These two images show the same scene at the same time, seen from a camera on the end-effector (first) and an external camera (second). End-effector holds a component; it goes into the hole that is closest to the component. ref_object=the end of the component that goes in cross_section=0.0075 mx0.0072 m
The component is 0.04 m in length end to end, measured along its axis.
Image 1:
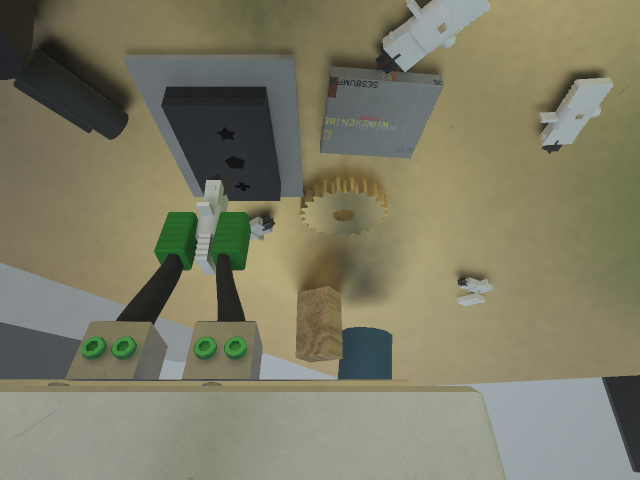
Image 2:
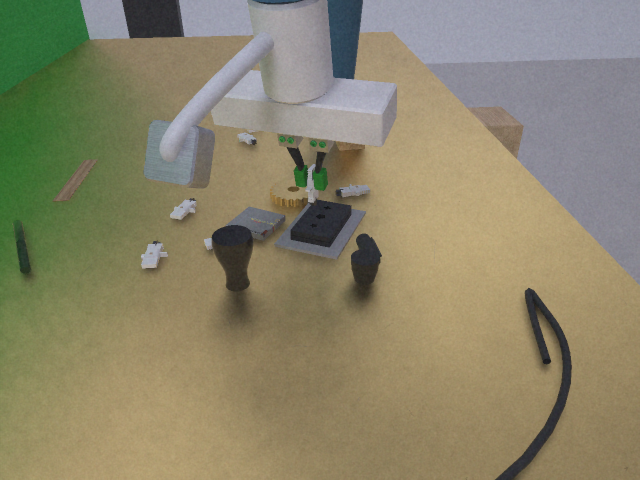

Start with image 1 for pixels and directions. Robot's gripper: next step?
It's lined up and straight, so slide it straight in.
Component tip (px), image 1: (219, 178)
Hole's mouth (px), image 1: (226, 134)
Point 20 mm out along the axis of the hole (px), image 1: (220, 170)
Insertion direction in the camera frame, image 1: [0.00, -0.88, 0.47]
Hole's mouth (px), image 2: (313, 225)
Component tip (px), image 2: (313, 204)
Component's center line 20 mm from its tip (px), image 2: (312, 185)
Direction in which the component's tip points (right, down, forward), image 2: [0.01, 0.84, 0.54]
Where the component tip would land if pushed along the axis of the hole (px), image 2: (313, 225)
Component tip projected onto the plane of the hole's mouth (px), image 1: (226, 134)
